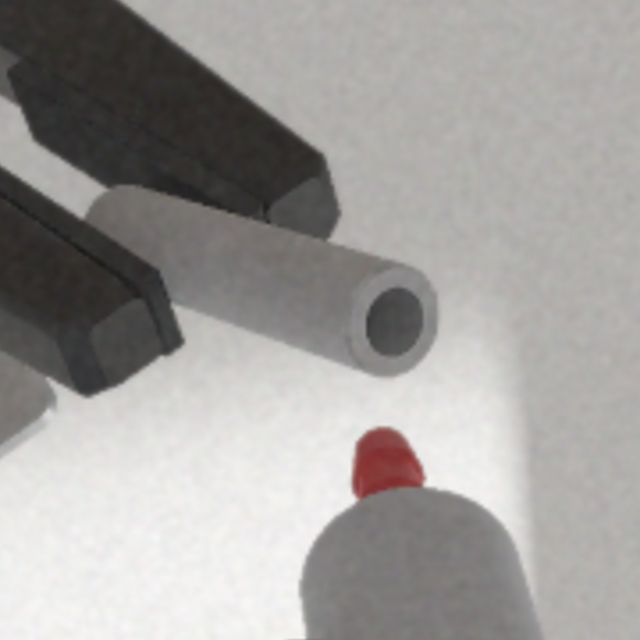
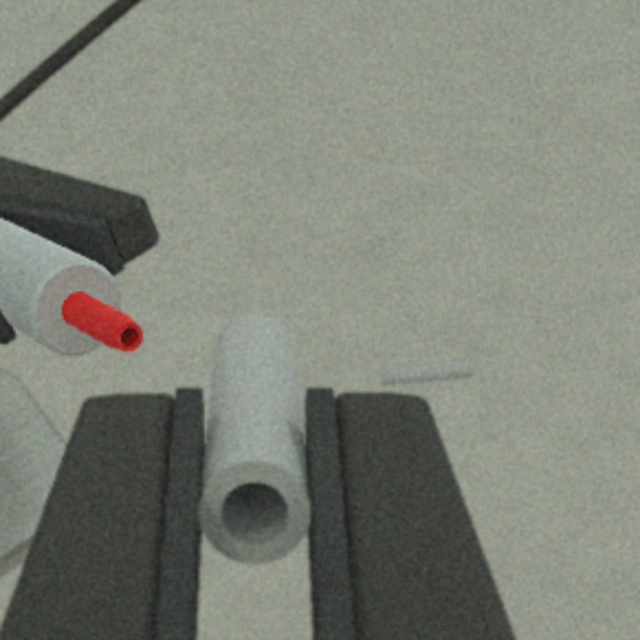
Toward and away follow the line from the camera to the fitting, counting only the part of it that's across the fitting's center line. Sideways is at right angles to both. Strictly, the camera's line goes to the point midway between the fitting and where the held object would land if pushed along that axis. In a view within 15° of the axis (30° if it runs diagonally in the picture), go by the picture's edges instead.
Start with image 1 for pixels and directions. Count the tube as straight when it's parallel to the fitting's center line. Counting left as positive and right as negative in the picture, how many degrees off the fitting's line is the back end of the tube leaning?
29°
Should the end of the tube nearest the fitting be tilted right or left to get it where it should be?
left
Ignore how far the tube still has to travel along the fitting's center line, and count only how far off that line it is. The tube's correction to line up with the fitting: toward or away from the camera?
Toward
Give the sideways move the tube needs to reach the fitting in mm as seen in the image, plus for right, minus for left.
-2.6 mm
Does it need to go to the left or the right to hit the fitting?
left
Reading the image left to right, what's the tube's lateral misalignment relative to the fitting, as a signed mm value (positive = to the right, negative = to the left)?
+2.6 mm
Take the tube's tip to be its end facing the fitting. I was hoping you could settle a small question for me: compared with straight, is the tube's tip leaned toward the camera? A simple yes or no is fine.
Yes
